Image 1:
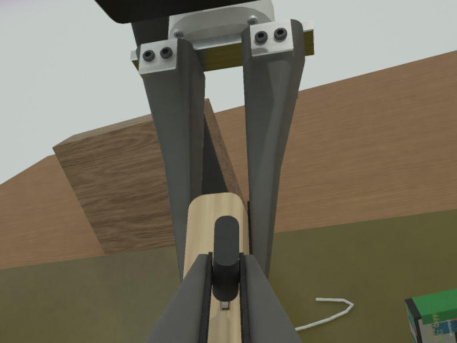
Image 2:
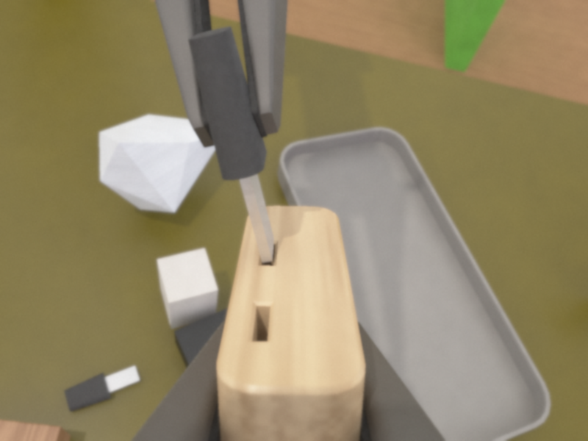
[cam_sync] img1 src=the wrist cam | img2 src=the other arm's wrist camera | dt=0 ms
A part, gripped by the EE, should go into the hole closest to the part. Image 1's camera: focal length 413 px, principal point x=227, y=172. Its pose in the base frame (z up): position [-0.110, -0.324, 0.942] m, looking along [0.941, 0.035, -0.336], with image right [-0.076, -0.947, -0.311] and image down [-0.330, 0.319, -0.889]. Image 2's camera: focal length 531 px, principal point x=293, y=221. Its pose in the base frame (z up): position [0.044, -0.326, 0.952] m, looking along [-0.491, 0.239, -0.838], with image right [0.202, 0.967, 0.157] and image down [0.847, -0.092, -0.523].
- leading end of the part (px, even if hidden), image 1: x=225, y=293
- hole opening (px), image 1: x=225, y=294
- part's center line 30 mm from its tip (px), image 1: x=226, y=255
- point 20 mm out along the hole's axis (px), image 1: x=209, y=272
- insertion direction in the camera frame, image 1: [0.21, 0.54, 0.82]
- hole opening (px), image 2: x=268, y=252
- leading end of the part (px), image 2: x=268, y=250
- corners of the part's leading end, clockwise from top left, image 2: x=265, y=241, x=274, y=239, x=272, y=261, x=262, y=262
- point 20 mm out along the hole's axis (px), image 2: x=267, y=148
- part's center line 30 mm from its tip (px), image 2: x=226, y=92
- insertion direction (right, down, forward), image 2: [-0.01, 0.91, 0.40]
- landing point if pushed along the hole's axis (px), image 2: x=268, y=252
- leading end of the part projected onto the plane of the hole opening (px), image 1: x=225, y=293

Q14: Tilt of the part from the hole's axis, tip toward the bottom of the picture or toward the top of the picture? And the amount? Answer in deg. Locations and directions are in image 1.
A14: 0°

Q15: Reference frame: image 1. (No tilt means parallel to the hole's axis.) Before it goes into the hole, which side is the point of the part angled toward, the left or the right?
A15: It's angled toward the left.

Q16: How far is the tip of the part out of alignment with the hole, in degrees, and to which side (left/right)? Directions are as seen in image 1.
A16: 13 degrees, left

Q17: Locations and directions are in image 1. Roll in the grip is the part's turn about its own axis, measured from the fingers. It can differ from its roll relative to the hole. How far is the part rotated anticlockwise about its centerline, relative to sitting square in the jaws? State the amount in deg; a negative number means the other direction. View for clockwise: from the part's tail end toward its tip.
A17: 0
